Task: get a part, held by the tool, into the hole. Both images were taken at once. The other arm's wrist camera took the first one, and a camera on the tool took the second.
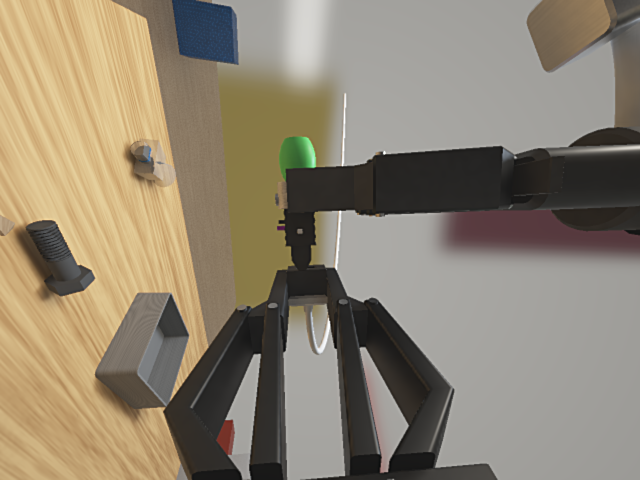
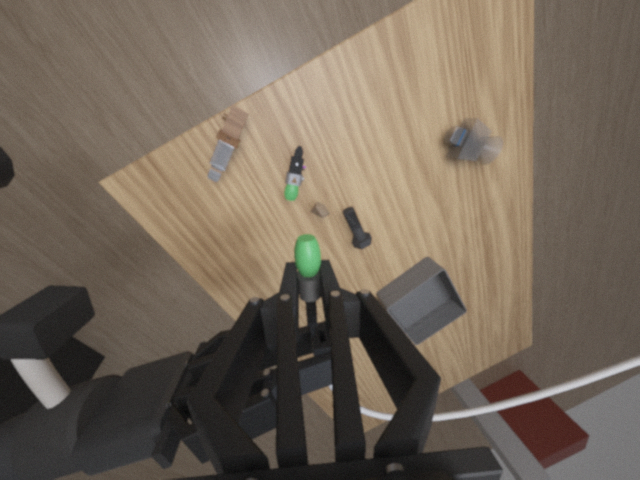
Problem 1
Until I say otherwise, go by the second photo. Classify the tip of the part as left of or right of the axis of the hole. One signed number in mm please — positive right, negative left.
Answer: -7
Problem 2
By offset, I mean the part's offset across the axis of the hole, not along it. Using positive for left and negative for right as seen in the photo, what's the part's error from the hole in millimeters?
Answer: +7 mm
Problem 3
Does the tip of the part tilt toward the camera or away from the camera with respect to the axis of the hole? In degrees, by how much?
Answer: 0°
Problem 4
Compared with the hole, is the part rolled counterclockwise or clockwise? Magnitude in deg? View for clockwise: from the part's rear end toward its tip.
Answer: 3° clockwise
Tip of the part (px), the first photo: [302, 269]
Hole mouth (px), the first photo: [306, 267]
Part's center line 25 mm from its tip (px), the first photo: [300, 229]
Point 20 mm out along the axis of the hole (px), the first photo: [305, 236]
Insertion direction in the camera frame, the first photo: [0.04, 0.99, 0.14]
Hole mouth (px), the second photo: [322, 336]
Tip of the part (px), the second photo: [313, 334]
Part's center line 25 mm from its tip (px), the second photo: [311, 306]
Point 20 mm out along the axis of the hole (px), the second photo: [321, 314]
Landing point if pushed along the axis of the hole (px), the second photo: [313, 334]
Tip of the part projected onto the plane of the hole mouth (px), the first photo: [302, 269]
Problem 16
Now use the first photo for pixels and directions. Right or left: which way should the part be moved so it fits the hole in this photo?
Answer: right
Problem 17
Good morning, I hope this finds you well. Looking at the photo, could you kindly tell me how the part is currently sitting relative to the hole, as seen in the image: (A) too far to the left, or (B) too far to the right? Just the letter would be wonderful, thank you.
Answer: A
